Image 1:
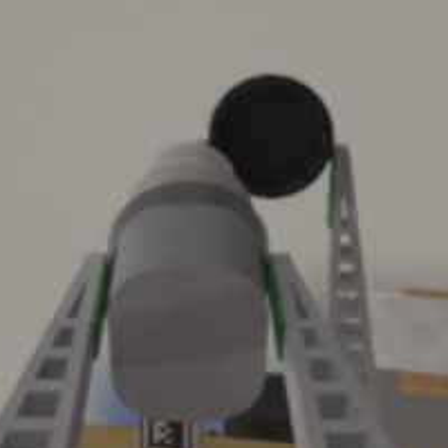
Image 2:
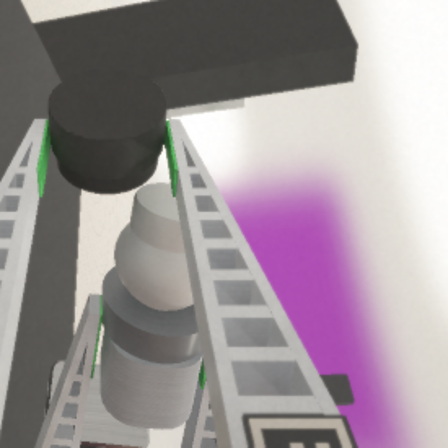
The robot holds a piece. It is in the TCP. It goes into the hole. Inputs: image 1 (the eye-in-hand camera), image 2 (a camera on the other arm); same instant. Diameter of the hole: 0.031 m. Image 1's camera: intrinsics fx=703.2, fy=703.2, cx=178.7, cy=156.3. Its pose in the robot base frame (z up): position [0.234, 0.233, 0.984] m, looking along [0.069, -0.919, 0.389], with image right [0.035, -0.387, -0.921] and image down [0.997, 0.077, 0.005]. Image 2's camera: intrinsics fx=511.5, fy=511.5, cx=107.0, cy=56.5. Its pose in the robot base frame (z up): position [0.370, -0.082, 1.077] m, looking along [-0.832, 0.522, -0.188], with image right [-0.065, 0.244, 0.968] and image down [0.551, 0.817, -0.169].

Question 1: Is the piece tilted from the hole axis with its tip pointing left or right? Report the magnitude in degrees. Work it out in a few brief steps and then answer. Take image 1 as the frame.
Tip at (188, 183)
50 mm back along its center line: (188, 292)
If it were straight, that would be at (156, 216)
The difference has a component of 29.4 px right
At about 4.55 px/mm, that's 29.4 / 4.55 = 6.5 mm
Its rear end leans asin(6.5 / 50) = 7° that way, so its tip points left
So: Left, 7°
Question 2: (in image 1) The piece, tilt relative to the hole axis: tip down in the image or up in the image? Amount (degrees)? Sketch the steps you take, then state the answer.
Tip at (188, 183)
50 mm back along its center line: (188, 292)
If it were straight, that would be at (156, 216)
The difference has a component of 78.5 px down in the image
At about 4.52 px/mm, that's 78.5 / 4.52 = 17.4 mm
Its rear end leans asin(17.4 / 50) = 20° that way, so its tip points up in the image
So: Up, 20°
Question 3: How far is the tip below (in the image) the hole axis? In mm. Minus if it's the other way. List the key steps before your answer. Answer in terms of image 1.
Tip at (188, 183), hole at (269, 139)
Gap along the axis ≈ 7.0 mm
Pushed straight in, it lands at (191, 180)
Its miss has a component of 42.5 px down in the image
Scale that way ≈ 3.42 px/mm
Offset = 42.5 / 3.42 = 12.4 mm
So: 12.4
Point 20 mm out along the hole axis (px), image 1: (267, 145)
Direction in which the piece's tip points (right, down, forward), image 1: [0.01, -0.44, 0.90]
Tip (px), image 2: (175, 200)
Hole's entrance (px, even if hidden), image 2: (107, 157)
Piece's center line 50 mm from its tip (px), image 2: (151, 333)
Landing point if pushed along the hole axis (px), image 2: (177, 185)
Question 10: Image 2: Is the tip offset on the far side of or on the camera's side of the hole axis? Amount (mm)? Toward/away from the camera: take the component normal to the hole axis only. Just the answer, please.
Camera's side, 11.0 mm
